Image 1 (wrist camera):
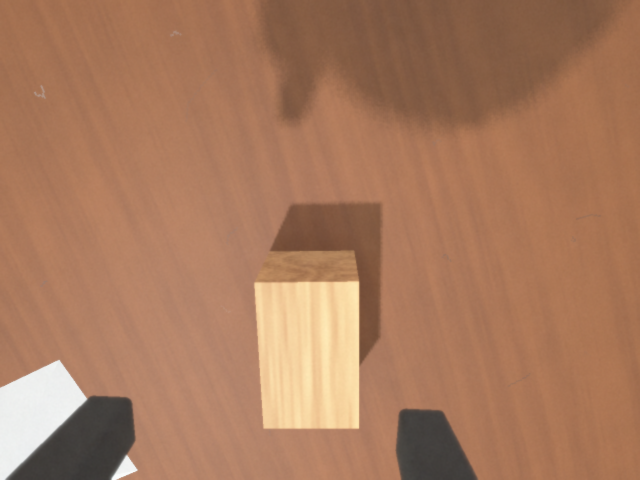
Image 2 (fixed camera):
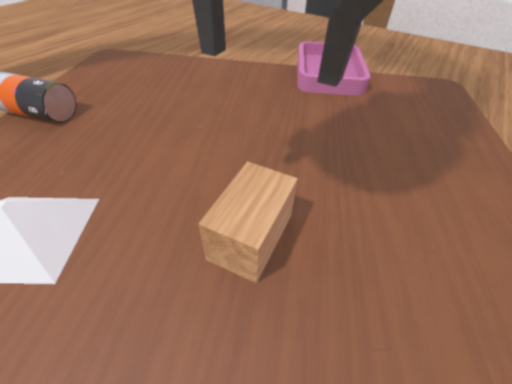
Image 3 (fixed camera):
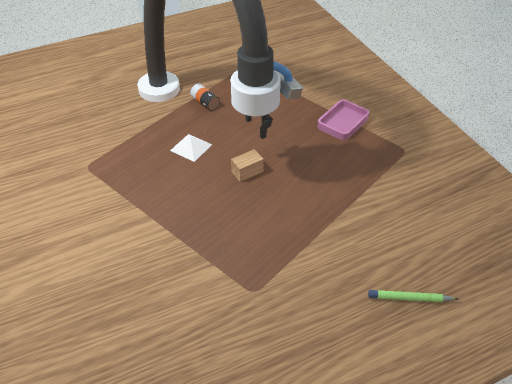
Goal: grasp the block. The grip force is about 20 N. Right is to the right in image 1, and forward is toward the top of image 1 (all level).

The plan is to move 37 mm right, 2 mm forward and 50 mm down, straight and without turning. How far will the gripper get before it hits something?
All the way
